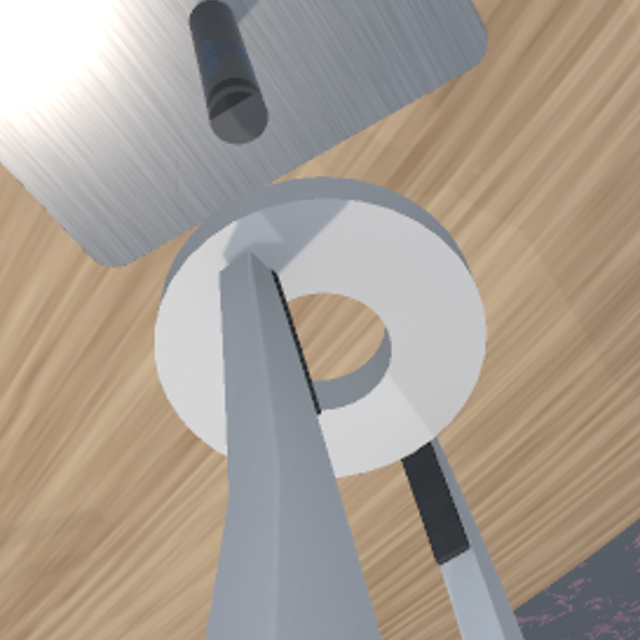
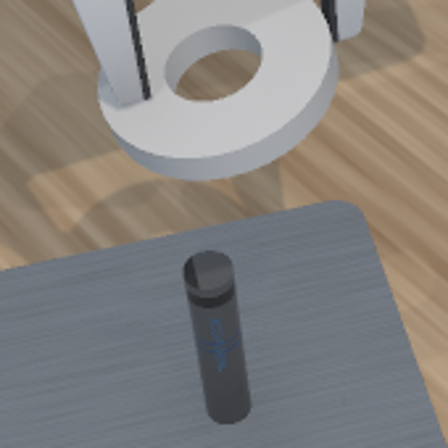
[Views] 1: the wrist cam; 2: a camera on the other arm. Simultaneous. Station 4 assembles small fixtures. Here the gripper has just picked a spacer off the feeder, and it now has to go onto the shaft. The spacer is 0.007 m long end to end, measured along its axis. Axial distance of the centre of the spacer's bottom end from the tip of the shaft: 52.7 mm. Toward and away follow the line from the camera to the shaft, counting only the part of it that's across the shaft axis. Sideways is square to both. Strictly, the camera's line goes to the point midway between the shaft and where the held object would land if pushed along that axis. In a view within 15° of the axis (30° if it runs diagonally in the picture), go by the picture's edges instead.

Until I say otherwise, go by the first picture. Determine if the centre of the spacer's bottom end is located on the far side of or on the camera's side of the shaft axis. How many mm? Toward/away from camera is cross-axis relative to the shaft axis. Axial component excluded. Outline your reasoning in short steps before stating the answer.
The first picture: leading end at (319, 326), shaft at (239, 118)
The second picture: leading end at (223, 86), shaft at (208, 270)
Let g be the gap along the axis, d the offset away from the first picture's camera, and s the offset to the right in the first picture
s ≈ 3.9 mm
In the first picture it looks 31.5 mm out along the axis: 0.47 g + 0.88 d - 0.02 s = 31.5
In the second picture it looks 35.5 mm out along the axis: 0.64 g - 0.17 d + 0.75 s = 35.5
Solving: g = 52.9 mm, d = 7.6 mm
Answer: Far side, 7.6 mm
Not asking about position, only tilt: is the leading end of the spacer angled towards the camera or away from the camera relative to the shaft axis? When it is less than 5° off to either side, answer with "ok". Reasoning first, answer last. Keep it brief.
Leading end at (319, 326)
10 mm back along its center line: (322, 366)
If it were straight, that would be at (331, 374)
The difference has a component of 8.7 px towards the camera
At about 5.11 px/mm, that's 8.7 / 5.11 = 1.7 mm
Its rear end leans asin(1.7 / 10) = 10° that way, so its leading end points away from the camera
Answer: Away
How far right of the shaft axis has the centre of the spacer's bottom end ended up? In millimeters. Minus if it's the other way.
3.9
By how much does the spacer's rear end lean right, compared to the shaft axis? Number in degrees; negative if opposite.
-5
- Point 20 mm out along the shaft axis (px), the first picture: (253, 172)
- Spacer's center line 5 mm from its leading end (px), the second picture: (216, 70)
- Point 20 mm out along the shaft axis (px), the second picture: (198, 210)
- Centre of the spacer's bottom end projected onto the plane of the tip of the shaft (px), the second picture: (244, 257)
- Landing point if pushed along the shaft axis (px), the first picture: (268, 146)
